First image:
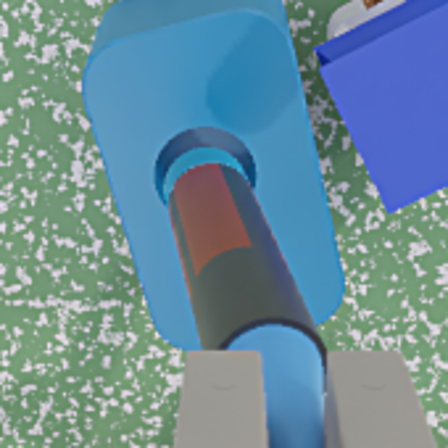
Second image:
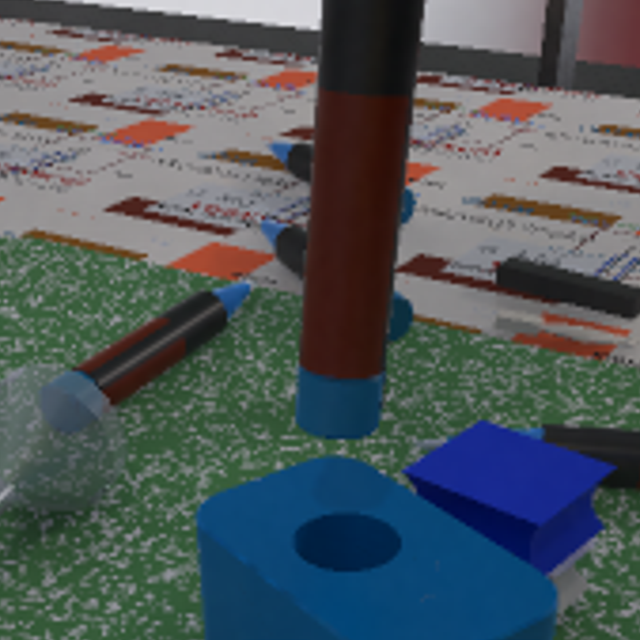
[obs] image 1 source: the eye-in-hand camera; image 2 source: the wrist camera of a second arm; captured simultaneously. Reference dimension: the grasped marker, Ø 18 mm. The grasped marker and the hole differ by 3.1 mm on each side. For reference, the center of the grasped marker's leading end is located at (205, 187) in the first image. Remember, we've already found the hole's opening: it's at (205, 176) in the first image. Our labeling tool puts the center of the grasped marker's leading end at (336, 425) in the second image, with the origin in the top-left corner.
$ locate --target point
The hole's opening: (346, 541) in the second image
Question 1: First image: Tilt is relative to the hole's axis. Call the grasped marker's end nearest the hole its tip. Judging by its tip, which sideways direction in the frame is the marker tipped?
Left

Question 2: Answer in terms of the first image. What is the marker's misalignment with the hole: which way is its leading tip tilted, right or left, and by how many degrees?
Left, 6 degrees

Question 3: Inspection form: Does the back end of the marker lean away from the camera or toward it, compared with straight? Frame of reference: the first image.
The back end leans 4° toward the camera.

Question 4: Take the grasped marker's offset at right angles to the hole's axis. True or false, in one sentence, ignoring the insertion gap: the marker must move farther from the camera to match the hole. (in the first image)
True, it must move farther from the camera.

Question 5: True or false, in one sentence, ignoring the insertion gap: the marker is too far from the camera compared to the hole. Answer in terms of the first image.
False, it is not too far from the camera.
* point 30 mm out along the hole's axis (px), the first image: (204, 225)
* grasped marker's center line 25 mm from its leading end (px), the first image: (218, 224)
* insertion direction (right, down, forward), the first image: [0.00, -0.51, 0.86]
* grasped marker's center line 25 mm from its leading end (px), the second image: (346, 306)
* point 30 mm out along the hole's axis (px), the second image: (349, 417)
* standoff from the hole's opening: 0.025 m
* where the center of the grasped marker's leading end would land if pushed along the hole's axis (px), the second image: (335, 526)
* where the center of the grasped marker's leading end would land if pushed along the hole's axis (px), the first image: (205, 148)

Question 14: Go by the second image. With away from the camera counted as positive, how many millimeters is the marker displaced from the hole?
6 mm

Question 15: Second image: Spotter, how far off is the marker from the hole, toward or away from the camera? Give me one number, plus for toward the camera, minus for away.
-6 mm
